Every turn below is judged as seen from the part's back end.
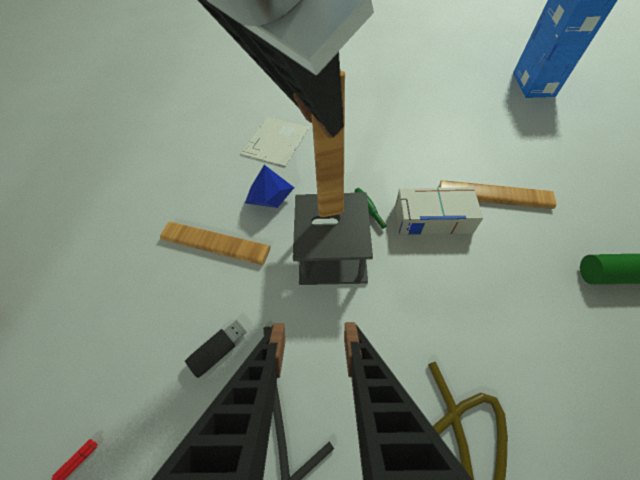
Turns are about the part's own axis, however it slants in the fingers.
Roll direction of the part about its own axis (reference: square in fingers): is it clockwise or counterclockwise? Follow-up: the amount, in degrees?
Clockwise, 27°
